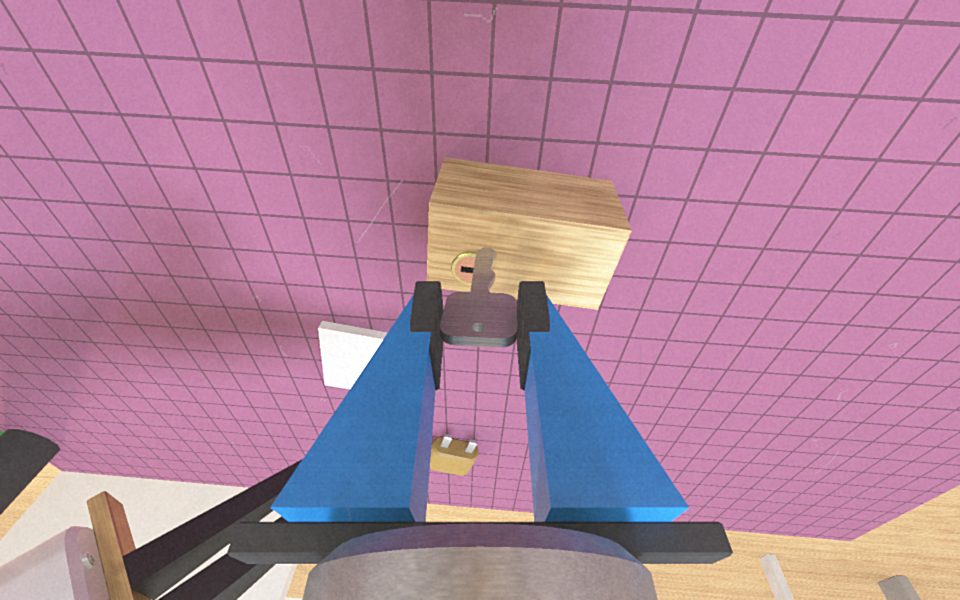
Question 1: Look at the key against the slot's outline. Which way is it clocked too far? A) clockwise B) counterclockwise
B
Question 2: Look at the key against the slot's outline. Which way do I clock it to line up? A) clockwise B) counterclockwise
A
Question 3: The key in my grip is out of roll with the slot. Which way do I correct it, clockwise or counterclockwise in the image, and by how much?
Clockwise, by 7°.
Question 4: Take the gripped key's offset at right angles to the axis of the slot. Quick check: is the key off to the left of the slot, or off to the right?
It's off to the right.
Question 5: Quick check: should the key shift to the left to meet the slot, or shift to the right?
It should shift to the left.
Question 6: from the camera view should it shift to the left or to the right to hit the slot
to the left
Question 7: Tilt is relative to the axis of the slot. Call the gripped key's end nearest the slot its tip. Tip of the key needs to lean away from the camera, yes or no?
No
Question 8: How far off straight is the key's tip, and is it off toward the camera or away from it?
6°, away from the camera
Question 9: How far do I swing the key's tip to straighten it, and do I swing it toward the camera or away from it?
6°, toward the camera
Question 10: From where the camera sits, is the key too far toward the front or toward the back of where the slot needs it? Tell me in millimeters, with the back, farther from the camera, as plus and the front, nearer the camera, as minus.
-12 mm
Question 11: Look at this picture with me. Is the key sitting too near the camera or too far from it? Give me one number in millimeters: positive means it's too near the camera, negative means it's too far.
+12 mm
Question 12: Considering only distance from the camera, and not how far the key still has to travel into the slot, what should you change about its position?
Move it farther from the camera
